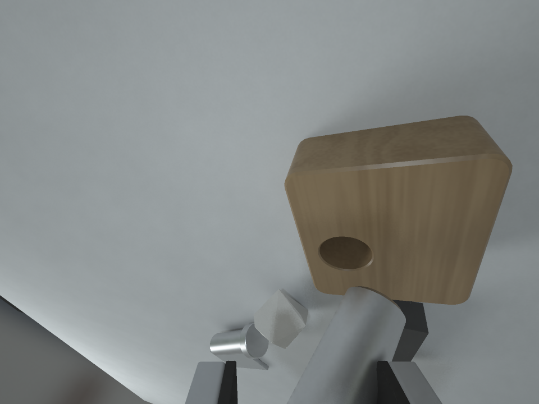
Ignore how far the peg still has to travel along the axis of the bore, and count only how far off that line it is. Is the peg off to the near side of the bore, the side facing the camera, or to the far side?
far

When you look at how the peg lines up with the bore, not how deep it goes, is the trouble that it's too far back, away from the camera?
Yes

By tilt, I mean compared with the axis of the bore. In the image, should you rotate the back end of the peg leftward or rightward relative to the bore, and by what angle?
Rightward, 22.5°

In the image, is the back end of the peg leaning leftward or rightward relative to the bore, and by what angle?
Leftward, 22.5°

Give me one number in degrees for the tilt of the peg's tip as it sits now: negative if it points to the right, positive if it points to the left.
-22.5°

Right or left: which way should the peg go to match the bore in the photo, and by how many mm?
Left, 9 mm

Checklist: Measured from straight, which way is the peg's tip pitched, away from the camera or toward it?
The tip is pitched 3.9° toward the camera.

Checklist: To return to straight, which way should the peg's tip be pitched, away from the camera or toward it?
The tip should be pitched 3.9° away from the camera.

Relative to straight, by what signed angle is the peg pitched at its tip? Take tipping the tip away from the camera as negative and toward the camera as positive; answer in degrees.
+3.9°
